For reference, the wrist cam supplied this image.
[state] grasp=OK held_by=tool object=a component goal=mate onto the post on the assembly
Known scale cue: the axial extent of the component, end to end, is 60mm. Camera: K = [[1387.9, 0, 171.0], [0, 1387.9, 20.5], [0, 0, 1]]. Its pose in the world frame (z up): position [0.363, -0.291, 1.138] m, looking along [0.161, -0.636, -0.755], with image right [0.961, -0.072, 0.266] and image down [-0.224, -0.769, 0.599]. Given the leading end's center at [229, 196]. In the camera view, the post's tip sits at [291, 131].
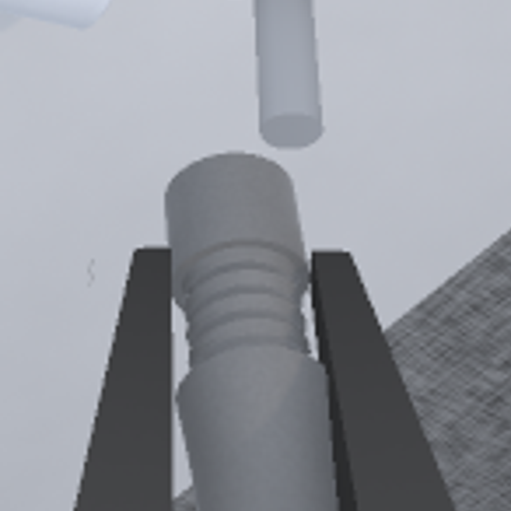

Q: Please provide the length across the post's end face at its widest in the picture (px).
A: 63 px

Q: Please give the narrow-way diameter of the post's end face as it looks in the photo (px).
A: 36 px

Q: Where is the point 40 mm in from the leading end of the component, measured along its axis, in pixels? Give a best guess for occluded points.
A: [267, 501]

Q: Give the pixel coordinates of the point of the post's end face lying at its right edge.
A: [323, 130]

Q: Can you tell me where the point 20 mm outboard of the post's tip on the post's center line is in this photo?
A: [300, 274]

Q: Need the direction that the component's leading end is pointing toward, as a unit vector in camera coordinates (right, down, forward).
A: [-0.06, -0.65, 0.75]

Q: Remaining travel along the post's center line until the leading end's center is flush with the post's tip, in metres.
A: 0.0097 m

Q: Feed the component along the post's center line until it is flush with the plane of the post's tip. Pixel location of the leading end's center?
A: [227, 129]

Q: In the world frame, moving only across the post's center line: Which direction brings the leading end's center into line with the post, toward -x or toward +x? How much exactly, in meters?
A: +x, 0.0077 m

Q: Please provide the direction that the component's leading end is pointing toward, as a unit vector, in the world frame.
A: [0.21, 0.03, -0.98]

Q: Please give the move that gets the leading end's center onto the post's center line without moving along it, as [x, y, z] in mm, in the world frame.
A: [7.7, -1.0, 2.1]

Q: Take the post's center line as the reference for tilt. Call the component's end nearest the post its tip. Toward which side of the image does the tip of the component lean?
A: Left

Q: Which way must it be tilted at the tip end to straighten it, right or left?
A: right

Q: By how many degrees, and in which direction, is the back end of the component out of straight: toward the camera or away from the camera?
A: 9°, toward the camera

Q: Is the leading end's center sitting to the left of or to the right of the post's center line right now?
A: Left

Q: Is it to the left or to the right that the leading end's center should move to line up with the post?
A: Right
